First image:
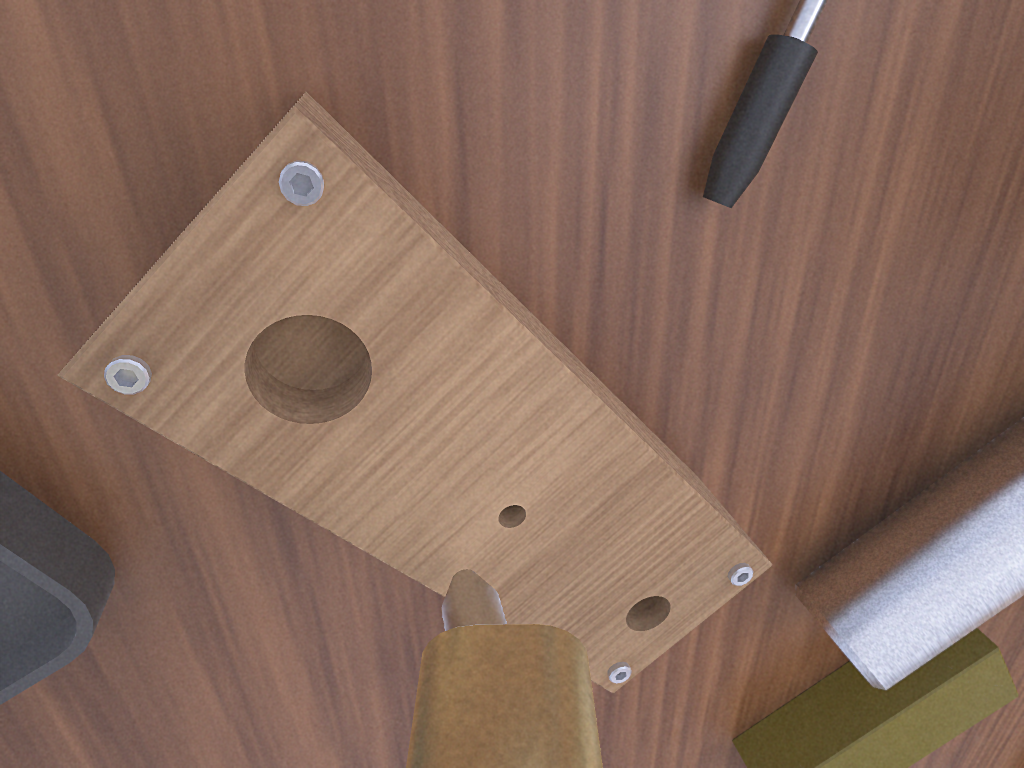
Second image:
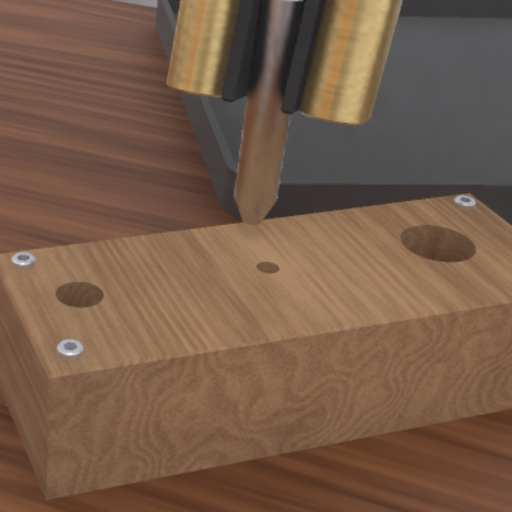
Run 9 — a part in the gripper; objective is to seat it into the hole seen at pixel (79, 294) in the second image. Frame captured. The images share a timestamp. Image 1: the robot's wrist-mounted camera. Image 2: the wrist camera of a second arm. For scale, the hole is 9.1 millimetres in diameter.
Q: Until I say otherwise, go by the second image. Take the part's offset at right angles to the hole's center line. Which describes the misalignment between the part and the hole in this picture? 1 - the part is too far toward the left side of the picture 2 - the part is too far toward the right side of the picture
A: 2
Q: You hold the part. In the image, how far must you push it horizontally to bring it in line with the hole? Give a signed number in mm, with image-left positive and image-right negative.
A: +32.1 mm
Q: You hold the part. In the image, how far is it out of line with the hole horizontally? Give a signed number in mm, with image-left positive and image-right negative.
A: -32.1 mm
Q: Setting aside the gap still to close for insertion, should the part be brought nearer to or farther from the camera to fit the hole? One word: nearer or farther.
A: nearer
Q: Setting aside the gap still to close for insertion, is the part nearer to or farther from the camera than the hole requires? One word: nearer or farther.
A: farther
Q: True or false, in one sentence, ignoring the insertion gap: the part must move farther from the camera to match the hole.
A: False, it must not move farther from the camera.
